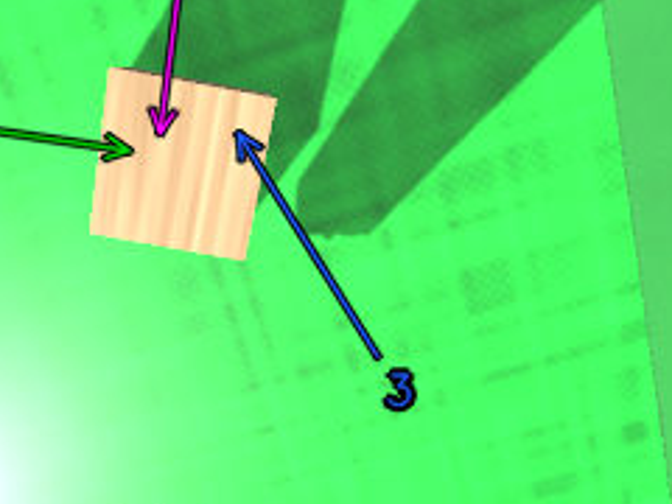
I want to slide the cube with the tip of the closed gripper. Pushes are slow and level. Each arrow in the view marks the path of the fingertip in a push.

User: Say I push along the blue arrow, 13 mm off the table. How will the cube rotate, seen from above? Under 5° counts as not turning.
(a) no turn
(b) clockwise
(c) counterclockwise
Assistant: c

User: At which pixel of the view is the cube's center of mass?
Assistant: (184, 158)

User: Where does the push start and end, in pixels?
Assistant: From (377, 356) to (239, 134)
